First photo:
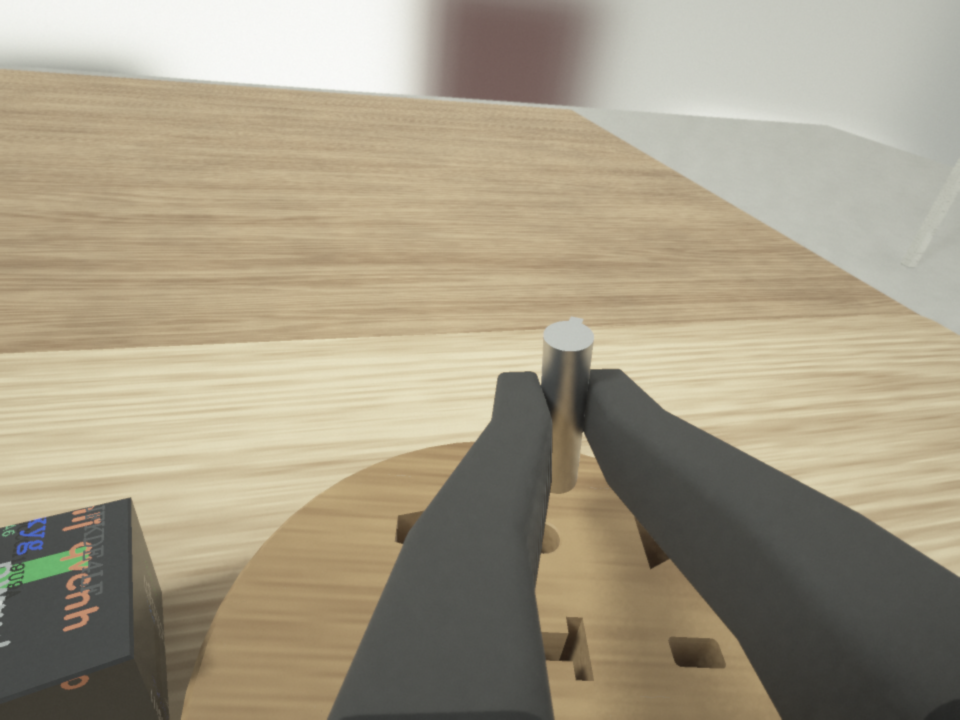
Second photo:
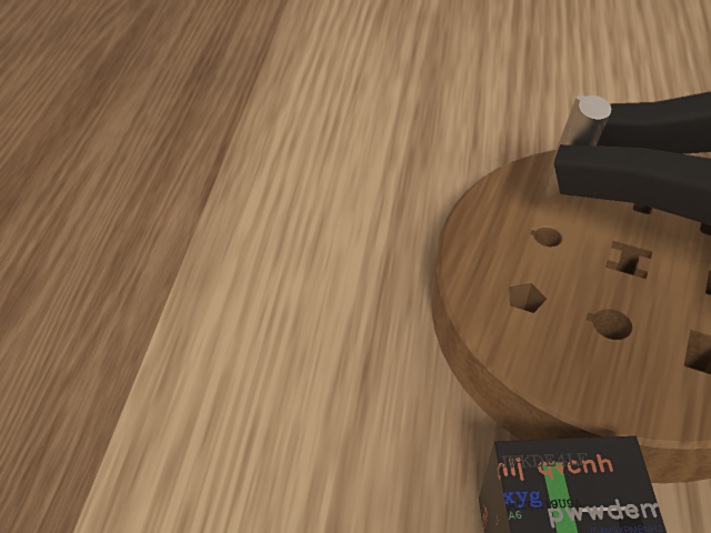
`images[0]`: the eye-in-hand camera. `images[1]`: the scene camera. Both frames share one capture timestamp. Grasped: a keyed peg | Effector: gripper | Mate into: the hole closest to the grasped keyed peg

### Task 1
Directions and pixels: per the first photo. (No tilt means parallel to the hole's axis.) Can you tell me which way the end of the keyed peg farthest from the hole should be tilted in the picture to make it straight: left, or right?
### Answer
Right
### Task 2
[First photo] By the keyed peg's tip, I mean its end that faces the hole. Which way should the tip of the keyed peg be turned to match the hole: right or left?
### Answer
Left
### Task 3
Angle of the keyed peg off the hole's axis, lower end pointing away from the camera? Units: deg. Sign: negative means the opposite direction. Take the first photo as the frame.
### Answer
+7
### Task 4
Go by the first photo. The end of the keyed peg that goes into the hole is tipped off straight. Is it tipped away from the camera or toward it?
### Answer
away
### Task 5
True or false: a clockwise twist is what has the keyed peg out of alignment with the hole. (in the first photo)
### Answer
True
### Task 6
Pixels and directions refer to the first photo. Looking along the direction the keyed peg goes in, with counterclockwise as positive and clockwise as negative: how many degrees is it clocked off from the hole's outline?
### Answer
-23°
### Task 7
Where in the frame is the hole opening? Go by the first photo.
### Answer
[541, 536]
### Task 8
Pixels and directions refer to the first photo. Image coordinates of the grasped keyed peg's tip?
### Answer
[556, 477]
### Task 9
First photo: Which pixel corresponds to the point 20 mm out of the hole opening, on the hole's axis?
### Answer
[555, 482]
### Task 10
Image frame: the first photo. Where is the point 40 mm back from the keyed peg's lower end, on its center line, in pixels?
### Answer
[567, 345]
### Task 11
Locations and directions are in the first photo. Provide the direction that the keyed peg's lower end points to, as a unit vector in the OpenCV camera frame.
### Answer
[0.03, 0.78, 0.63]
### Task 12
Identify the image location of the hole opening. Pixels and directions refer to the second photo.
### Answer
[548, 236]
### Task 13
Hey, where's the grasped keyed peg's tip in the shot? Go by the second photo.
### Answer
[559, 193]
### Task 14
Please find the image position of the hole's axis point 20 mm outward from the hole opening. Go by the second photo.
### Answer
[559, 196]
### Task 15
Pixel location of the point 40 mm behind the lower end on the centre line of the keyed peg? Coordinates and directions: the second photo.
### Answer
[592, 112]
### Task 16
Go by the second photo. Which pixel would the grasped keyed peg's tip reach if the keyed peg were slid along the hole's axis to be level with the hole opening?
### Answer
[548, 236]
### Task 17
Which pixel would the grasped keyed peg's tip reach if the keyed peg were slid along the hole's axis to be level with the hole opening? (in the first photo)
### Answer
[541, 536]
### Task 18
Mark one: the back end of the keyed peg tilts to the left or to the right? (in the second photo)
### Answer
right
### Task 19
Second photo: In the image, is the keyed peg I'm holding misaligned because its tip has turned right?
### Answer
No
